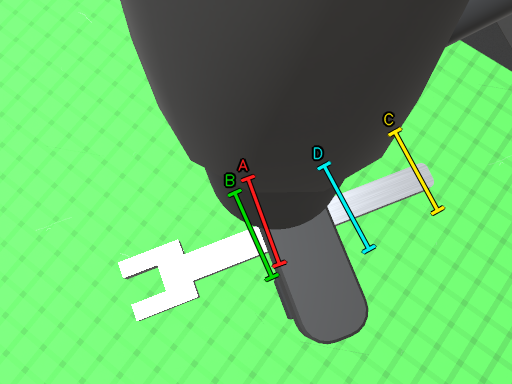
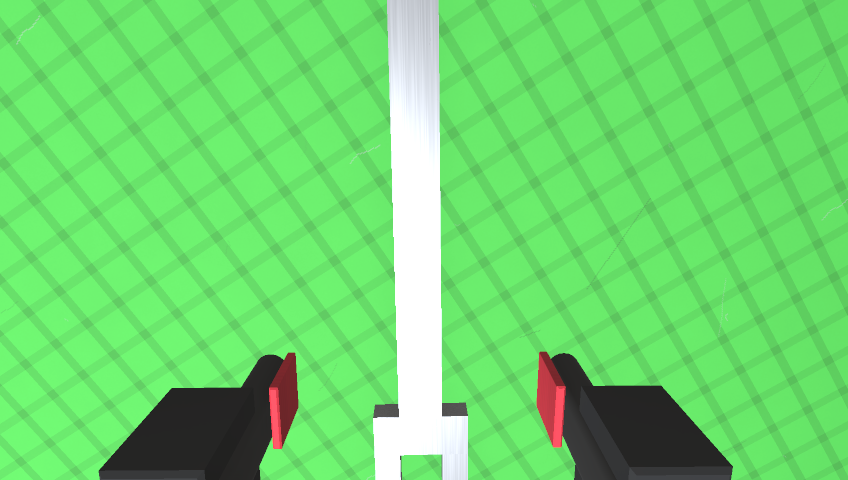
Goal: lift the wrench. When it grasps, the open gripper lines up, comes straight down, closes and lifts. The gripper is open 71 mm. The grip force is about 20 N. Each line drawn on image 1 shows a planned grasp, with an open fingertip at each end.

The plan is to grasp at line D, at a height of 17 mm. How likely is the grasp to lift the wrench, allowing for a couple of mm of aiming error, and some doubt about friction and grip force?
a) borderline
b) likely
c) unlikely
c
